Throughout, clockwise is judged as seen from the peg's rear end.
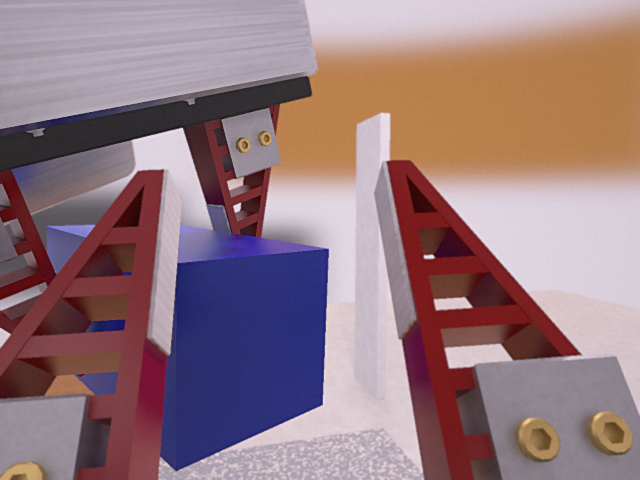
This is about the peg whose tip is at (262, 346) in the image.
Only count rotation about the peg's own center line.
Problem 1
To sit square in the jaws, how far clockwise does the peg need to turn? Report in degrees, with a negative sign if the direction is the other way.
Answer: +19.0
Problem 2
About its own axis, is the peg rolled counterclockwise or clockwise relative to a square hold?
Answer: Counterclockwise
